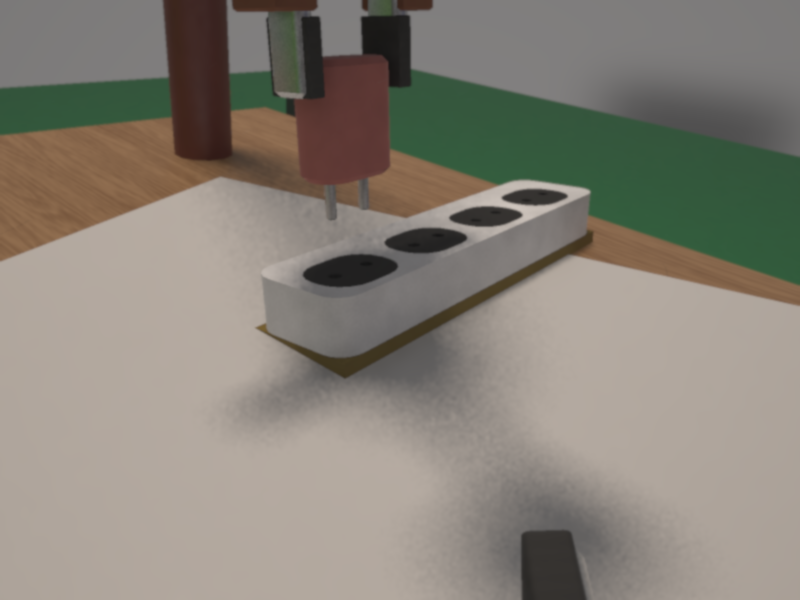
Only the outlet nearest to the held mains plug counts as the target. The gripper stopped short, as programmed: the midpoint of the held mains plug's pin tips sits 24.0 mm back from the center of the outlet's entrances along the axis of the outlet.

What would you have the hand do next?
It's lined up and straight, so slide it straight in.
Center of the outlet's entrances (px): (351, 269)
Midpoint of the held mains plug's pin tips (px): (348, 213)
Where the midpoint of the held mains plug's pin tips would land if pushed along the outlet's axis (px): (351, 269)
